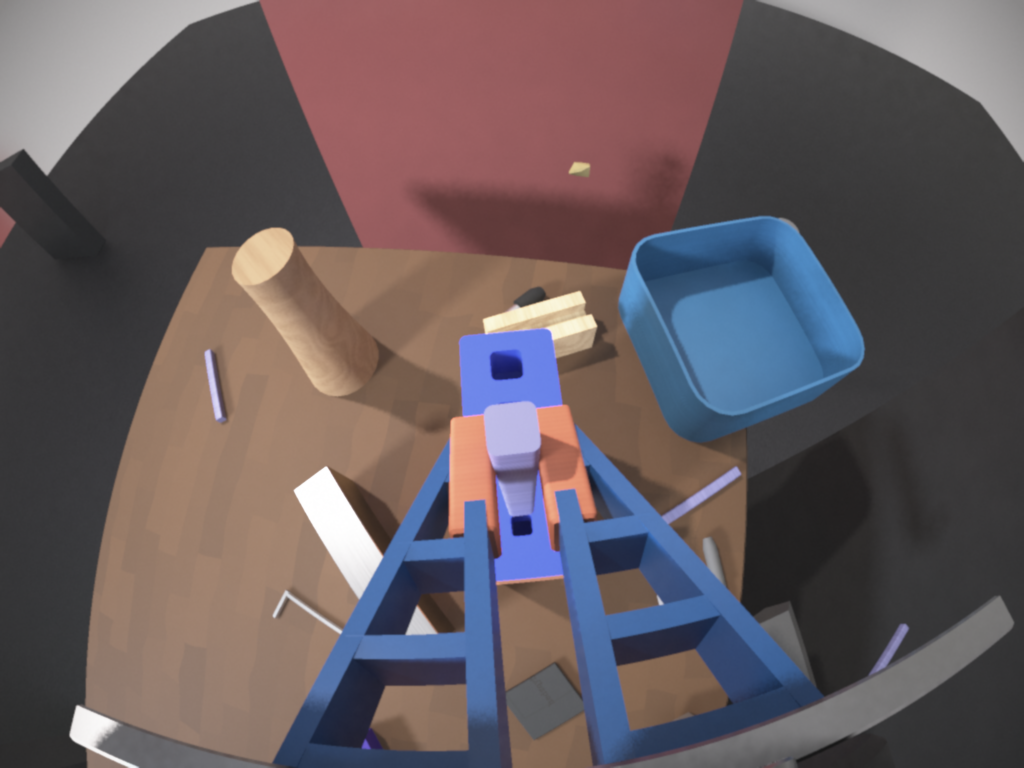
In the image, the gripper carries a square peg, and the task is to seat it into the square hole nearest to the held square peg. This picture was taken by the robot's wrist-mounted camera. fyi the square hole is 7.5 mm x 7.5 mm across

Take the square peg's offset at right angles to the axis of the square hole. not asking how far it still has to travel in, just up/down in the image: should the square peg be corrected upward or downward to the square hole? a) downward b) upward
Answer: a
